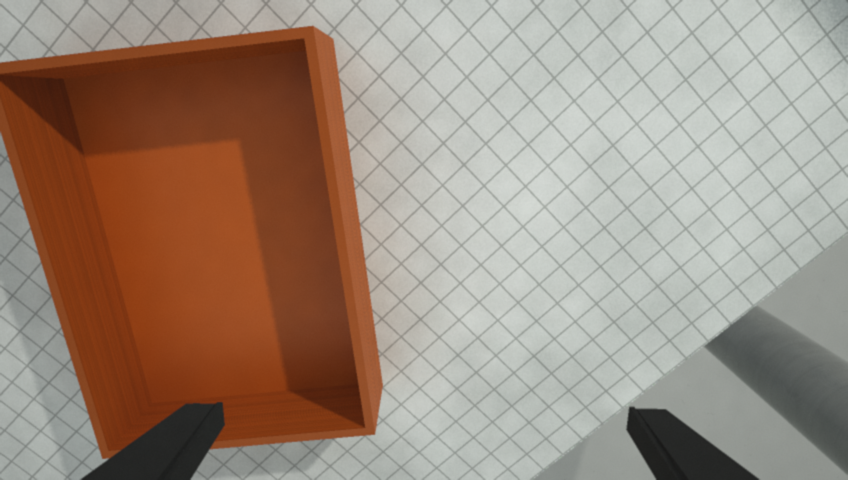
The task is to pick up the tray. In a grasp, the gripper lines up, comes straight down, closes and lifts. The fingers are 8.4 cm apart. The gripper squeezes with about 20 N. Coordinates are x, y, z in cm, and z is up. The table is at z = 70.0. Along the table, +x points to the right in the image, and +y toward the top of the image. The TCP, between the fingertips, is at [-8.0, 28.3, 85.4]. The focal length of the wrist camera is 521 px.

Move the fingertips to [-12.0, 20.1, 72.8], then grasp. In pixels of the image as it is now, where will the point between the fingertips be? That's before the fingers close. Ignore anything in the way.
[344, 412]

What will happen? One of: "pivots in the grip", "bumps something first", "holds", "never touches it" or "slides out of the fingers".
holds

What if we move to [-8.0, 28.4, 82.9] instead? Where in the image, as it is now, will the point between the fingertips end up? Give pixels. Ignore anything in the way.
[425, 356]
